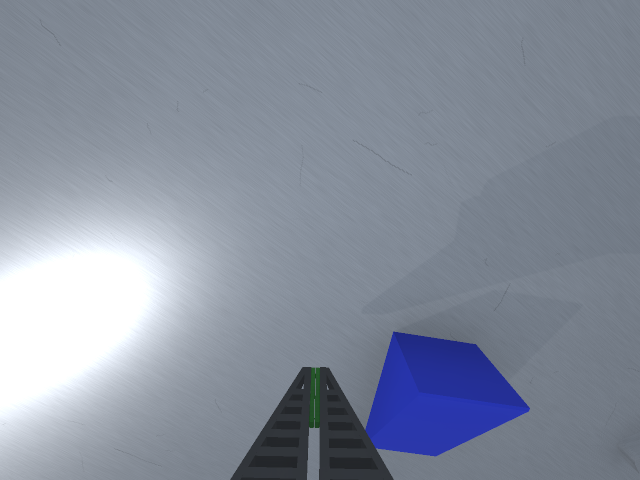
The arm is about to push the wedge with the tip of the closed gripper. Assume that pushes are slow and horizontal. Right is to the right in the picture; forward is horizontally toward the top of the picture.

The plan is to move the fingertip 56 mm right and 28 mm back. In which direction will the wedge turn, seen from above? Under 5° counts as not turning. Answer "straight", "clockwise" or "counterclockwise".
straight
